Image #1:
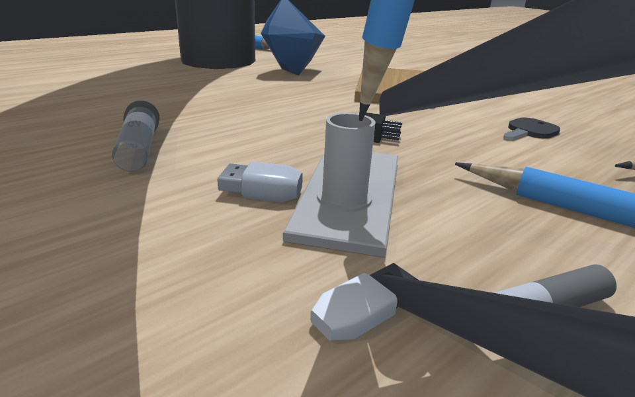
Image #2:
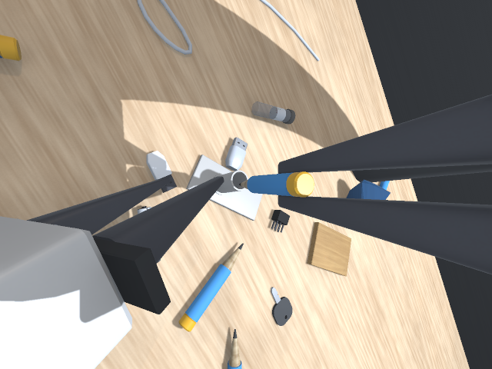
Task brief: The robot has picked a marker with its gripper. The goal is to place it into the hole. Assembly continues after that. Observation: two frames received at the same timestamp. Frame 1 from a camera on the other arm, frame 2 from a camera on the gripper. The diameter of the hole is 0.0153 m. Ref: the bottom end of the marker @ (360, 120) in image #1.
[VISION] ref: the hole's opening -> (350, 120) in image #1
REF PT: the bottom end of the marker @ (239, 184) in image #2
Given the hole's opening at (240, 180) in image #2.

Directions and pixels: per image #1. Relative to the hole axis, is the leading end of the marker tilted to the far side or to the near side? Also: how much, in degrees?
Far side, 8°

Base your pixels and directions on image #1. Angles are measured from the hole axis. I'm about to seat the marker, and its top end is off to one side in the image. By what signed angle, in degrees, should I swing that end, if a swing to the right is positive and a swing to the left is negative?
-9°

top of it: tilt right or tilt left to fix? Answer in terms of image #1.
left

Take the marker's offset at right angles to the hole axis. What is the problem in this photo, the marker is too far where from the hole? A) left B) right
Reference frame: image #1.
B

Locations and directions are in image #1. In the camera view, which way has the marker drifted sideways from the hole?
To the right
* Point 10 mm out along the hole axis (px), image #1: (352, 93)
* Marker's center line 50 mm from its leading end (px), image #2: (269, 184)
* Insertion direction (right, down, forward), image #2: [-0.57, 0.10, 0.82]
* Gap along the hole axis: 0.3 mm
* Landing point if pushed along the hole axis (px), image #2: (239, 184)
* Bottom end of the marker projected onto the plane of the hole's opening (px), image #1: (360, 120)
